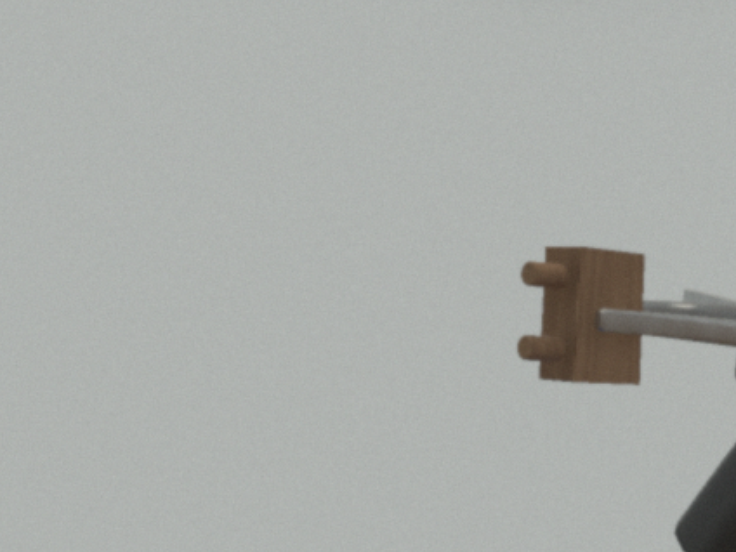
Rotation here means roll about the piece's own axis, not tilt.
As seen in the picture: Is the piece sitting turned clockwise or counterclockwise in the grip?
Counterclockwise
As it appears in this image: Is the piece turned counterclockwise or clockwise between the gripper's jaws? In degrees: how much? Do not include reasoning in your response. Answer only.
10 degrees counterclockwise
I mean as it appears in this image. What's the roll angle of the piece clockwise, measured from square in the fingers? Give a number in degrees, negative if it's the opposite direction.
-10
